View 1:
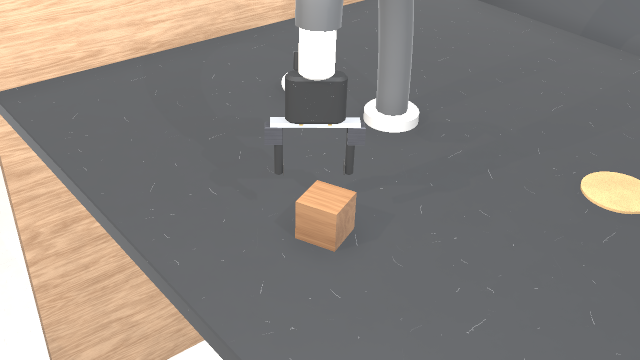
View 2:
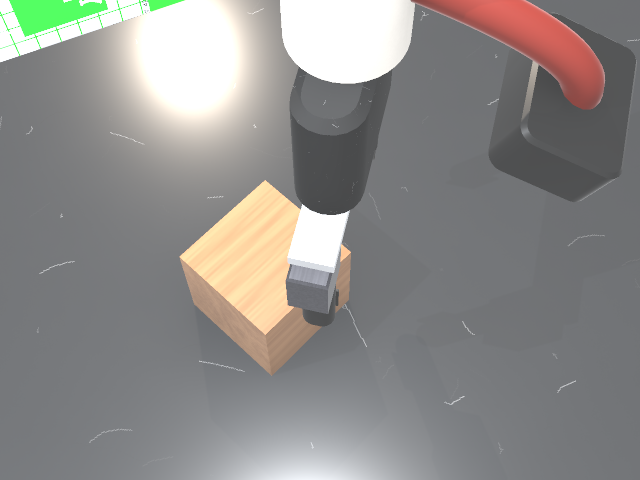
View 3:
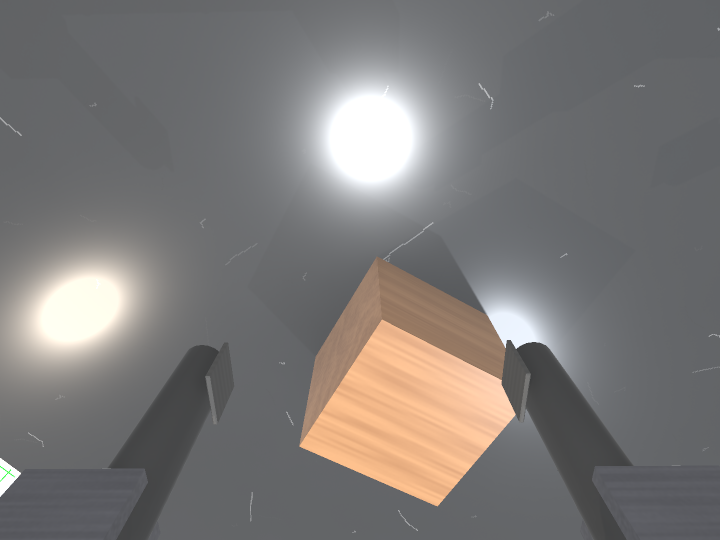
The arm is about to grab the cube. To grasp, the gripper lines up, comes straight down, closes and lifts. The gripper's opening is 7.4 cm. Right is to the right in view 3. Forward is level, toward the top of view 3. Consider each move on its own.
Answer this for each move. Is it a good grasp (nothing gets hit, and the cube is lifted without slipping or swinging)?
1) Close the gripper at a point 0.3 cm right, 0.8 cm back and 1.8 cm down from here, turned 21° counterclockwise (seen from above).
No.
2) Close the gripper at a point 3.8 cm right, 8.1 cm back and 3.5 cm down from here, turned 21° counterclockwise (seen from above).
No.
